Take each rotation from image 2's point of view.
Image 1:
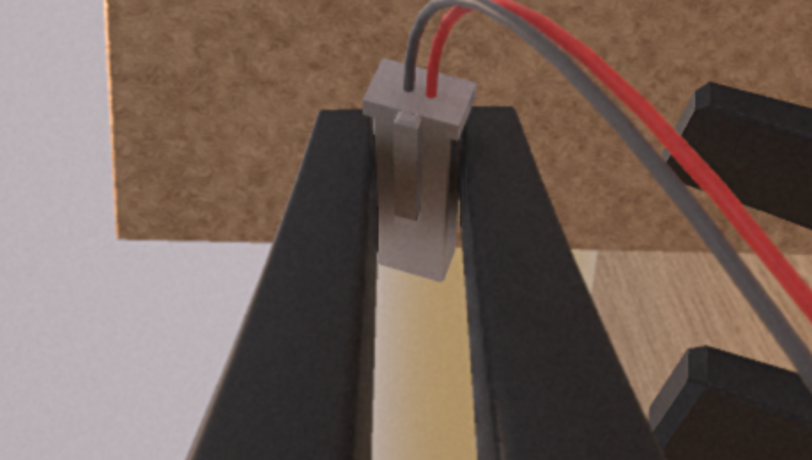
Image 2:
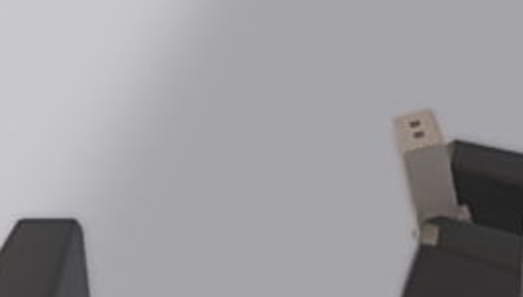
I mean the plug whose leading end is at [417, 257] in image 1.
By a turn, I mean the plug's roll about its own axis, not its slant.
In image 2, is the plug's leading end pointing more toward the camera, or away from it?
toward
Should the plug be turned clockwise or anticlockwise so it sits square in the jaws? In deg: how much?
clockwise, 19.9°
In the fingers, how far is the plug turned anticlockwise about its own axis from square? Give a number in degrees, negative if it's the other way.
+19.9
